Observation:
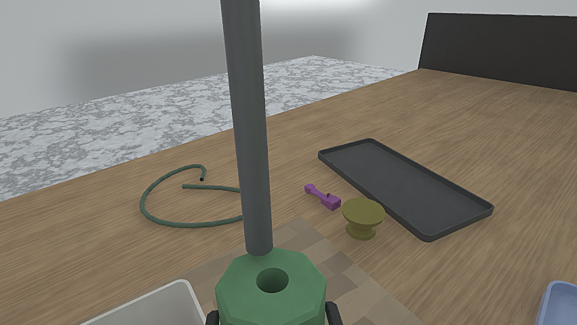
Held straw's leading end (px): (259, 246)
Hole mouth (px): (272, 279)
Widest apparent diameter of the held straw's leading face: 27 px
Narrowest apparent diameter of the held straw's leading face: 18 px
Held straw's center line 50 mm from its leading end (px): (247, 96)
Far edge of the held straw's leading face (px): (259, 238)
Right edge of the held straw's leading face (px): (273, 245)
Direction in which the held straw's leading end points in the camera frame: [0.04, 0.91, 0.41]
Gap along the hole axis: 2.4 mm
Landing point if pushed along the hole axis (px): (259, 252)
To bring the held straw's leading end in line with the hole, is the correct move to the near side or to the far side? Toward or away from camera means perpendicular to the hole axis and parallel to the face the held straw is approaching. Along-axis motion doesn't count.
Near side
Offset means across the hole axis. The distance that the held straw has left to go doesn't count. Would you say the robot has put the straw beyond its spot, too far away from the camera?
Yes
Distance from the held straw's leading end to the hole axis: 12.9 mm
